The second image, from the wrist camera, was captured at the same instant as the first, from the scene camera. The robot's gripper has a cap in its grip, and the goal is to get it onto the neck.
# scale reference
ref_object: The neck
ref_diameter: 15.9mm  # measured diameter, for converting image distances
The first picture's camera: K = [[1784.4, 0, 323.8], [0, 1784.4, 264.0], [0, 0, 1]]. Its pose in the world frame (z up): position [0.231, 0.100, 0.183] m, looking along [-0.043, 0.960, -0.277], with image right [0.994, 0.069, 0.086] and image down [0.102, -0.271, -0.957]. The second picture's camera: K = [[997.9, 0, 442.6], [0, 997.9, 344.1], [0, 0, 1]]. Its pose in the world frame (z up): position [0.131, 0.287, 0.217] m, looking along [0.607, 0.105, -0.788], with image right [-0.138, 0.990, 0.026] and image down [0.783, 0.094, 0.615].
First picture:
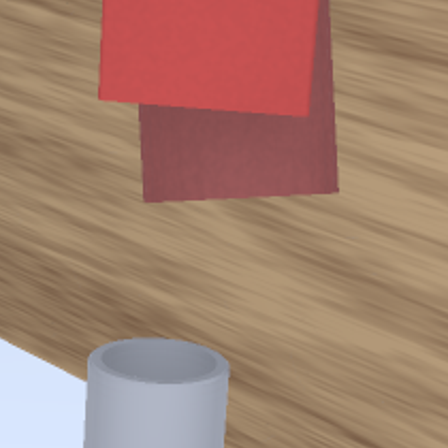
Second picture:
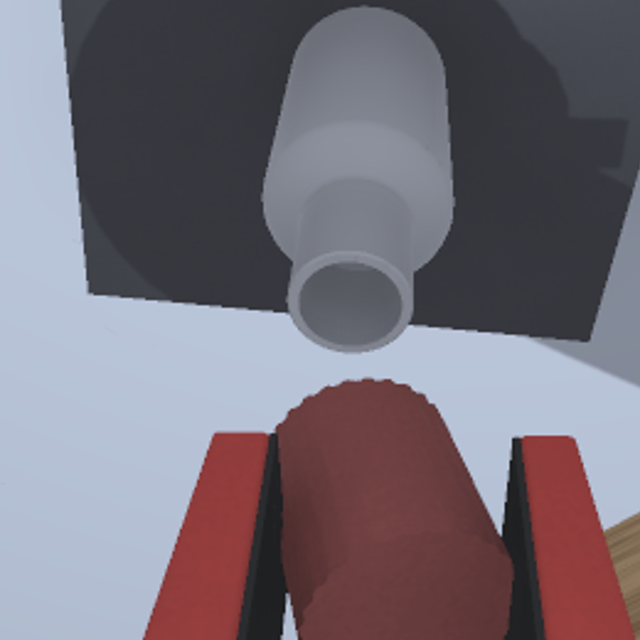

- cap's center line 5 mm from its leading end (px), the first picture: (239, 152)
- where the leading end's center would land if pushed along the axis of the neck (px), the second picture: (364, 354)
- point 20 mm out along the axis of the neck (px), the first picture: (170, 187)
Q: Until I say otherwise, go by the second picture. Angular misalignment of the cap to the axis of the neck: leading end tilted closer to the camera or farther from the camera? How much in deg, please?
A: farther, 8°
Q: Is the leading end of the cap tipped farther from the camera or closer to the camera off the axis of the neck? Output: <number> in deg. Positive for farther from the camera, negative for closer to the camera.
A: 8
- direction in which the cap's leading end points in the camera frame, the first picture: [0.05, 1.00, 0.04]
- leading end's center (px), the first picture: (241, 198)
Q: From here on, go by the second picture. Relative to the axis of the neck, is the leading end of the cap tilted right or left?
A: left
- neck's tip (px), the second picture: (350, 305)
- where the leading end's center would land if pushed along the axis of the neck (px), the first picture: (229, 360)
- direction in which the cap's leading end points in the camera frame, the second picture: [-0.27, -0.50, 0.82]
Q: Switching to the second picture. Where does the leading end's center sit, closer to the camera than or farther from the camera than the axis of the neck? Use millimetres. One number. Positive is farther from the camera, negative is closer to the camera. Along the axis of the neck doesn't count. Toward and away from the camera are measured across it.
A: 7.7
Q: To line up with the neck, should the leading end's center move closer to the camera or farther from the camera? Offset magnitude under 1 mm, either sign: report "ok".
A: closer
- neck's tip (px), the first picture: (159, 360)
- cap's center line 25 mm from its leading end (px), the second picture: (410, 612)
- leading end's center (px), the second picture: (357, 457)
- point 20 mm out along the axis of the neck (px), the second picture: (341, 412)
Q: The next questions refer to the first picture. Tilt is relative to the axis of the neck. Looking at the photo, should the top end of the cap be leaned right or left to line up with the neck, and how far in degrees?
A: Right, 7°
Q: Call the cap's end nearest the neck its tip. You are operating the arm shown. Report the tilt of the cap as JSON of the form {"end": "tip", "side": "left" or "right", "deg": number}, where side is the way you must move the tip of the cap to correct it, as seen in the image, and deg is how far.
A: {"end": "tip", "side": "left", "deg": 7}
